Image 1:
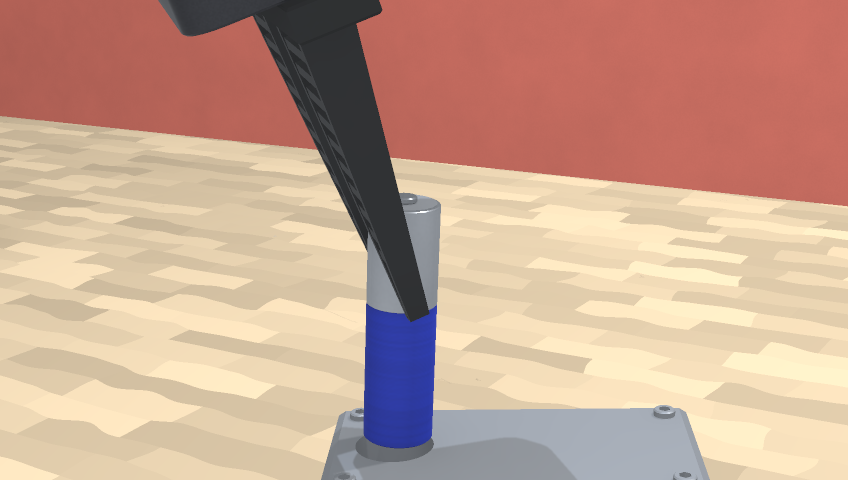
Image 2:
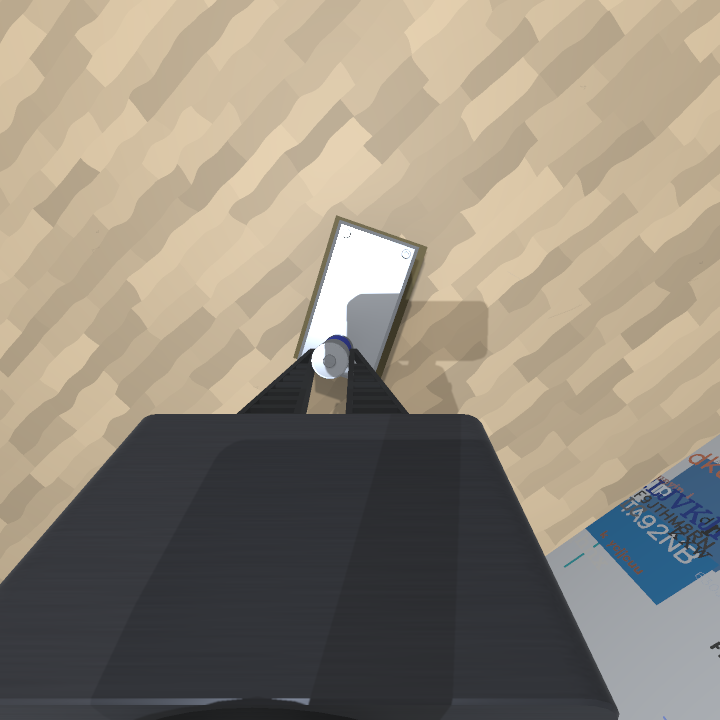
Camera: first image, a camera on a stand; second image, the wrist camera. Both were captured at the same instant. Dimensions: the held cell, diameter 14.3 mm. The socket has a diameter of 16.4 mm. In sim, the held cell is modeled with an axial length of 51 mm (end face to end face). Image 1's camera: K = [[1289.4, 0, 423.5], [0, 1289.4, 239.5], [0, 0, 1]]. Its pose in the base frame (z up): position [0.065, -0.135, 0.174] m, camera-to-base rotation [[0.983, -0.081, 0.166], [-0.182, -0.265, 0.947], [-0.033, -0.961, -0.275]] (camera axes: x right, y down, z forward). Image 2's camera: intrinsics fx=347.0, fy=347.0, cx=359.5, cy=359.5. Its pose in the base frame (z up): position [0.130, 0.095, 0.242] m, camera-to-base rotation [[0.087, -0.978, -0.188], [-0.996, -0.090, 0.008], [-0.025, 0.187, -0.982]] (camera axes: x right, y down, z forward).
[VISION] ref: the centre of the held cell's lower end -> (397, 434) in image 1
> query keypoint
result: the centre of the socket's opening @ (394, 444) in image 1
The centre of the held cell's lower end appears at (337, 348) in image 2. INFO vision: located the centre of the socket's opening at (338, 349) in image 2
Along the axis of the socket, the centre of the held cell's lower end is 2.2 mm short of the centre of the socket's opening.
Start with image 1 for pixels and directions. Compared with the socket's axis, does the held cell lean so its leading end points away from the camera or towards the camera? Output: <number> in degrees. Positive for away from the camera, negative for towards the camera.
1
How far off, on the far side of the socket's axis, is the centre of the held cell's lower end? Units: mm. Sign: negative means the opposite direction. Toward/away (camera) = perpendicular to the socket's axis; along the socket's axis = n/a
0
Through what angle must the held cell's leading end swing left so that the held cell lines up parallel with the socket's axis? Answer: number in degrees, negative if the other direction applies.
-4
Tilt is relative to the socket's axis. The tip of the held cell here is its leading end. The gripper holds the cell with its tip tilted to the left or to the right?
The tip is tilted to the left.
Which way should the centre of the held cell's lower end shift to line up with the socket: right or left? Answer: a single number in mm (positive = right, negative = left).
-1
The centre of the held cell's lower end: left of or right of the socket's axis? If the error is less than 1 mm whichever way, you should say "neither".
neither
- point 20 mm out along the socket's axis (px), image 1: (390, 354)
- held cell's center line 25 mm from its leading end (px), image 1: (401, 321)
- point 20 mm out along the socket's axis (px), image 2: (334, 356)
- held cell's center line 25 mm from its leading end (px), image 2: (334, 353)
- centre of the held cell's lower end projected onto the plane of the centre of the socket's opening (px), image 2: (338, 348)
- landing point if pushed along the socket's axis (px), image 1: (398, 444)
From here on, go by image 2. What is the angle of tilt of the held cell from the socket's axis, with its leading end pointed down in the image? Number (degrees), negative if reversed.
4
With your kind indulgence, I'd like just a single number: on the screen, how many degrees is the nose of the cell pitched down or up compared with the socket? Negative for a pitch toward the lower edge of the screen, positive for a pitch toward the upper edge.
-4°
